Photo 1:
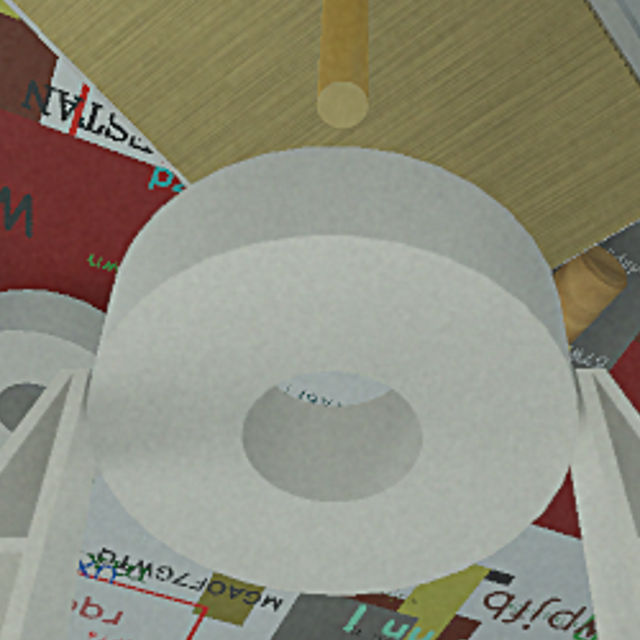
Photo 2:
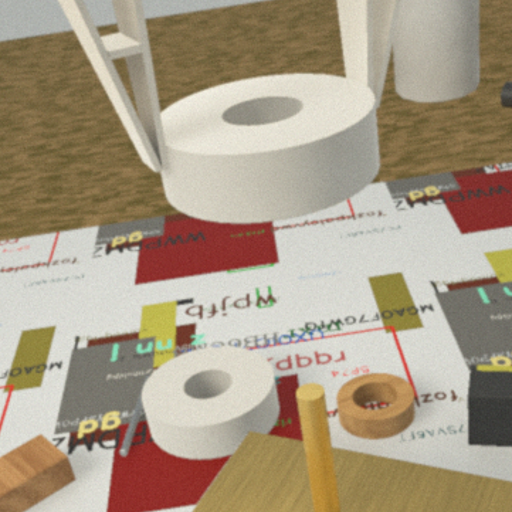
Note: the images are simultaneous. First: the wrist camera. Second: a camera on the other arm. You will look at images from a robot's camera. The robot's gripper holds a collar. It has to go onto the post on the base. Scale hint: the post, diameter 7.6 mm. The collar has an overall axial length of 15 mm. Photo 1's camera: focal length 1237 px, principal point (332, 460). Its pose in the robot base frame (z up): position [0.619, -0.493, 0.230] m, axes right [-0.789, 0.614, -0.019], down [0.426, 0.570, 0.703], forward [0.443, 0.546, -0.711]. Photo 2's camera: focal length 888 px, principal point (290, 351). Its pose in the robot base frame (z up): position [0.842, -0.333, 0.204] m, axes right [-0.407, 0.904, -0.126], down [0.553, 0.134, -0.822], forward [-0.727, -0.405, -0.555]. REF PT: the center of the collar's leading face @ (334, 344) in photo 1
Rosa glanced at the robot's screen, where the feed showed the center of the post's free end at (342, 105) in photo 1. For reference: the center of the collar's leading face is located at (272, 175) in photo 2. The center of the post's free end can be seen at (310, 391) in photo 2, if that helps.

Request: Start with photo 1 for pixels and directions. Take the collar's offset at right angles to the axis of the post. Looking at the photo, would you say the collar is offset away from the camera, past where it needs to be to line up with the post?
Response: No
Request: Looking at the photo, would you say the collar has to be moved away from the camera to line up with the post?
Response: Yes
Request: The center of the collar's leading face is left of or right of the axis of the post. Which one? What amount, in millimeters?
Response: 0 mm
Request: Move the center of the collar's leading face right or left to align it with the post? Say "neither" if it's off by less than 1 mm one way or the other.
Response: neither
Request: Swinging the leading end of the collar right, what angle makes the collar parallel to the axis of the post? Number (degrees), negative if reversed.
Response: 0.0
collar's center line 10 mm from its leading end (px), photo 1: (333, 405)
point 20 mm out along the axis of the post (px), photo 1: (340, 178)
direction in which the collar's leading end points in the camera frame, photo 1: [0.02, -0.70, 0.71]
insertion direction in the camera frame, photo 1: [0.02, -0.70, 0.71]
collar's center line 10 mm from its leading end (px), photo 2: (265, 133)
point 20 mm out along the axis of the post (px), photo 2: (301, 328)
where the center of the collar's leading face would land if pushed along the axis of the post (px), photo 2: (303, 384)
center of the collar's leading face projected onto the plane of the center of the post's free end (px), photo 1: (342, 80)
